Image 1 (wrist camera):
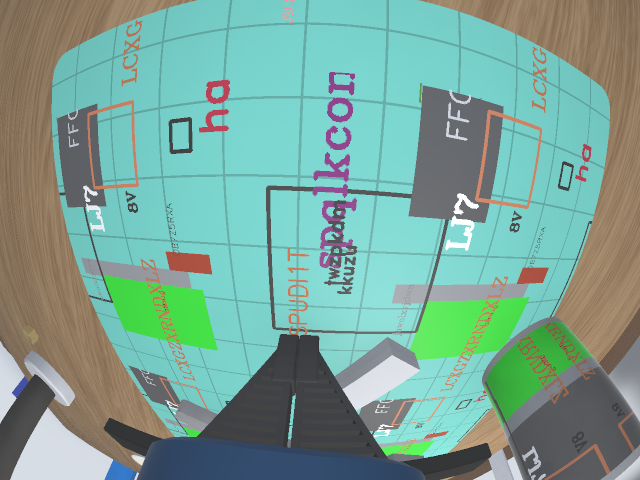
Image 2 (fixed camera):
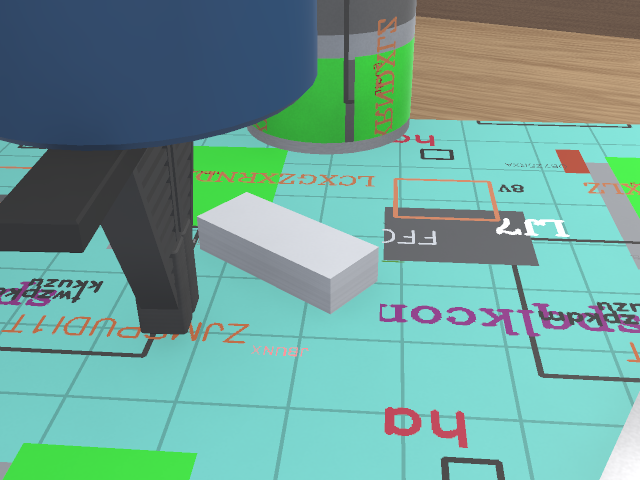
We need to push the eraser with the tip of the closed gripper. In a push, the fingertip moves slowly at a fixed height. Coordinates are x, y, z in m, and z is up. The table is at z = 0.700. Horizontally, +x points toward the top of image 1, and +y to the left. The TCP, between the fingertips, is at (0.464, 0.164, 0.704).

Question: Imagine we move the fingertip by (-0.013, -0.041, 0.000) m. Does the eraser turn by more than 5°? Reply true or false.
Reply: true
